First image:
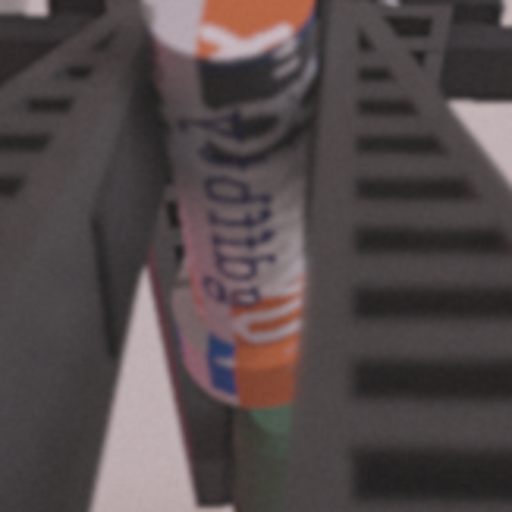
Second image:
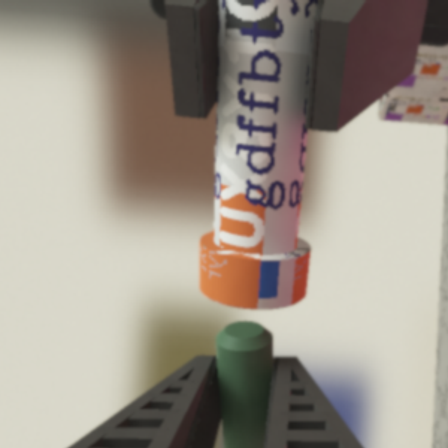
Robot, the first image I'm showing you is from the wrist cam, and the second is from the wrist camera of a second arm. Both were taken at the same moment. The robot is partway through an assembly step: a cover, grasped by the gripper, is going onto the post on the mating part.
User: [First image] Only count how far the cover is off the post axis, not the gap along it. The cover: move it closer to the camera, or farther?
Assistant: Closer

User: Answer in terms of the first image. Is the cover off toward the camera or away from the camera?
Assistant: away from the camera

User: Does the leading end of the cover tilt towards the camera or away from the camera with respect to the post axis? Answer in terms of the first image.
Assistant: away

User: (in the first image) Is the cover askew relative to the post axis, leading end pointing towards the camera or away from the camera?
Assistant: away

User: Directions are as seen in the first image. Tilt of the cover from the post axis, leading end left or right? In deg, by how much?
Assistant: 5° right

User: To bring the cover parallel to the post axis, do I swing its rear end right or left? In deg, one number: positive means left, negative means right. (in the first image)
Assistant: -5

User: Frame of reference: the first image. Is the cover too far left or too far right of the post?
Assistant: left

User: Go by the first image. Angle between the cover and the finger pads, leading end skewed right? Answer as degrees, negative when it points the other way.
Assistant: 0
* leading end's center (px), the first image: (264, 330)
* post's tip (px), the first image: (282, 403)
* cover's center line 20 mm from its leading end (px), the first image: (252, 222)
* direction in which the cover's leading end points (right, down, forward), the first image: [-0.01, 0.72, 0.69]
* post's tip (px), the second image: (244, 329)
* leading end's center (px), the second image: (253, 289)
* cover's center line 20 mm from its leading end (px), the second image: (260, 167)
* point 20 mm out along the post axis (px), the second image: (239, 221)
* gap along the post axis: 9.2 mm
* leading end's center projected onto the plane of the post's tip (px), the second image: (255, 337)
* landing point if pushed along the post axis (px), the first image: (261, 375)
